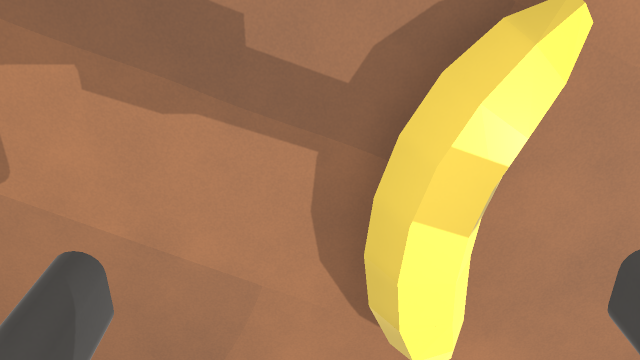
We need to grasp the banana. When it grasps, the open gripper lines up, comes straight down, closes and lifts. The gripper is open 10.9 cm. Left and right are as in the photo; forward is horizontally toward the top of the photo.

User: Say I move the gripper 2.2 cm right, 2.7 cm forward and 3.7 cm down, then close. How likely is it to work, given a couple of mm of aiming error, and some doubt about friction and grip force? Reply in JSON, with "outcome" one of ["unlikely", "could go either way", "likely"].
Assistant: {"outcome": "could go either way"}
